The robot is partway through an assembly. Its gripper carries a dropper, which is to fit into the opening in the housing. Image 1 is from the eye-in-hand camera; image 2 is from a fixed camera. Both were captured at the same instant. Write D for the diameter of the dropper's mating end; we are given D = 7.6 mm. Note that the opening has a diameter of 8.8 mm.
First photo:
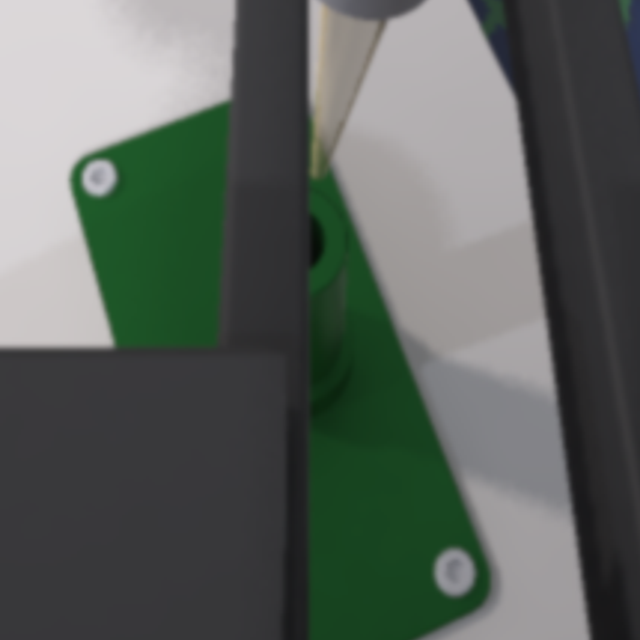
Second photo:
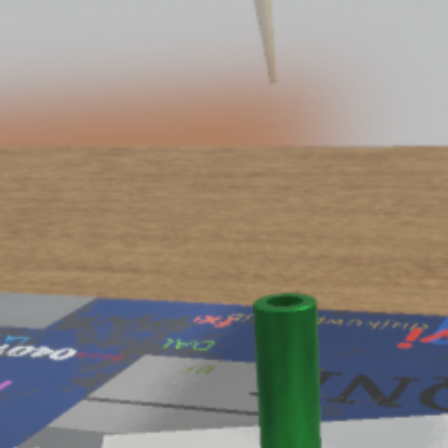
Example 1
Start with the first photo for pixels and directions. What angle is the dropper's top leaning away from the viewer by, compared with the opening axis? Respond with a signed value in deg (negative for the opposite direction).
2.5
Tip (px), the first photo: (318, 172)
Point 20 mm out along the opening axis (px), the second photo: (281, 215)
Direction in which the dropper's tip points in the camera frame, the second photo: [0.16, 0.91, 0.39]
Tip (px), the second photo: (273, 82)
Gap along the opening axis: 48 mm
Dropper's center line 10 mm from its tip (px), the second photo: (267, 35)
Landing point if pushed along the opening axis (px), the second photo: (282, 292)
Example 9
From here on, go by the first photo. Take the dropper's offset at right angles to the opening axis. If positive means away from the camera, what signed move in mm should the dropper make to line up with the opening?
+8 mm
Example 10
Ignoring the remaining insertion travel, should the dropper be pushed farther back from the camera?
Yes.
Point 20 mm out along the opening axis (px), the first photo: (292, 190)
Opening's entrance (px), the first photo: (293, 240)
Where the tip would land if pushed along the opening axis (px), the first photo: (316, 299)
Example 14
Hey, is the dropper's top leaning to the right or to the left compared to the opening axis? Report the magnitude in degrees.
4.9° right
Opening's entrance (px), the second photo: (284, 301)
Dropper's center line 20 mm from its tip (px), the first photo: (336, 93)
